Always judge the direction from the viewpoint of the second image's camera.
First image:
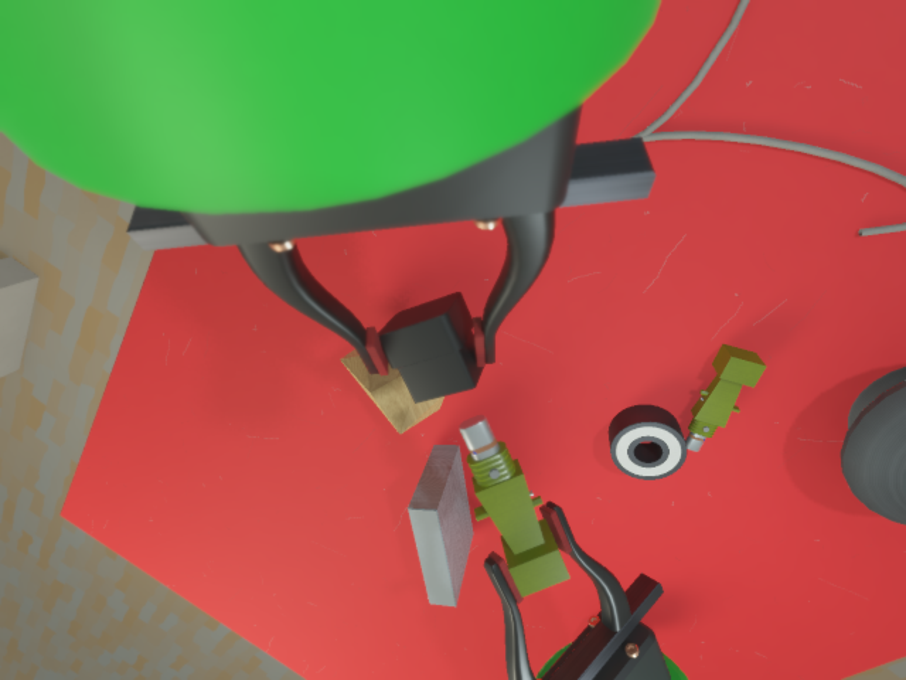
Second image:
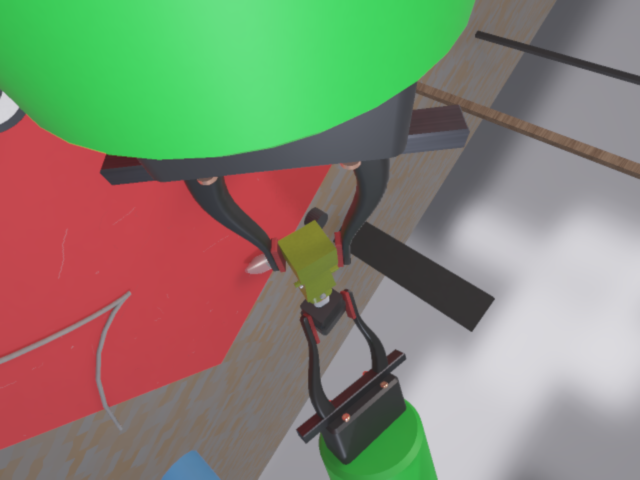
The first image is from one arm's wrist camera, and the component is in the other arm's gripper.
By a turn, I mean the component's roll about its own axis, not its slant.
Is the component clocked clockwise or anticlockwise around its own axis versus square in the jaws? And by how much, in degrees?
Anticlockwise, 28.8 degrees

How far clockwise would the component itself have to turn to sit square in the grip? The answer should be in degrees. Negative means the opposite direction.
28.8

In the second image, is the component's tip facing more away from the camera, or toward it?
Away
